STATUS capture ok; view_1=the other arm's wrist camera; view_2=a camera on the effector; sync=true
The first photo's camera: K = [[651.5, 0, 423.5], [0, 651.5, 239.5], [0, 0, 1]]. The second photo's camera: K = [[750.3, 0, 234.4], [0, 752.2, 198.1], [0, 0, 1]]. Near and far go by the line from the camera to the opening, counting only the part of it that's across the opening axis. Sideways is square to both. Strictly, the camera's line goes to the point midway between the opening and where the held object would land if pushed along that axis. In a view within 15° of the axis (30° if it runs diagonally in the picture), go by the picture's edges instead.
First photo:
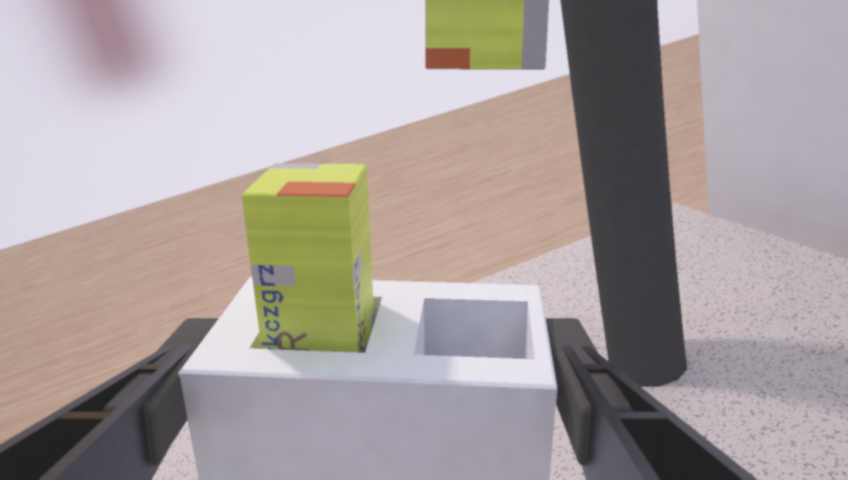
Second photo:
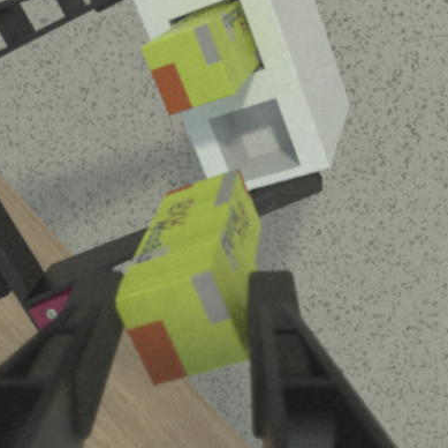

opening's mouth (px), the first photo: (474, 326)
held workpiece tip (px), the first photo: (484, 69)
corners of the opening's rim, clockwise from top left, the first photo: (423, 297), (527, 301), (535, 359), (413, 354)
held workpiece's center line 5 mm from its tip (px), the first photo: (485, 41)
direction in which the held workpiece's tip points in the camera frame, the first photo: [0.00, 0.97, 0.26]
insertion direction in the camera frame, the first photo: [0.01, 0.92, 0.39]
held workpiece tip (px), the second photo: (216, 214)
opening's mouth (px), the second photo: (254, 142)
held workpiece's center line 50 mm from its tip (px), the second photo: (188, 306)
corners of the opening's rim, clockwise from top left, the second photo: (207, 119), (276, 97), (301, 166), (234, 184)
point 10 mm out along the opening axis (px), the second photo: (248, 153)
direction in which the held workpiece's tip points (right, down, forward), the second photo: [0.10, -0.37, 0.92]
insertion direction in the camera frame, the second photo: [0.23, -0.40, 0.89]
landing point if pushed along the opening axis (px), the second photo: (257, 144)
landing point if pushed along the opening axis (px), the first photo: (478, 324)

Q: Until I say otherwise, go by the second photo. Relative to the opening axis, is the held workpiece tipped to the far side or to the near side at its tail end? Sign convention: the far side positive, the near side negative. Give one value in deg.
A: -5.9

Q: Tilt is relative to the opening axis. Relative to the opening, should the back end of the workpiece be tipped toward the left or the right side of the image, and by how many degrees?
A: Toward the left side, 5.3 degrees

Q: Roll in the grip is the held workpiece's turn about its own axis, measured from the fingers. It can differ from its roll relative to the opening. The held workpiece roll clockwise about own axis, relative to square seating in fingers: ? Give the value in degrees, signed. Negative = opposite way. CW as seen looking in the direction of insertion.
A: -21.0
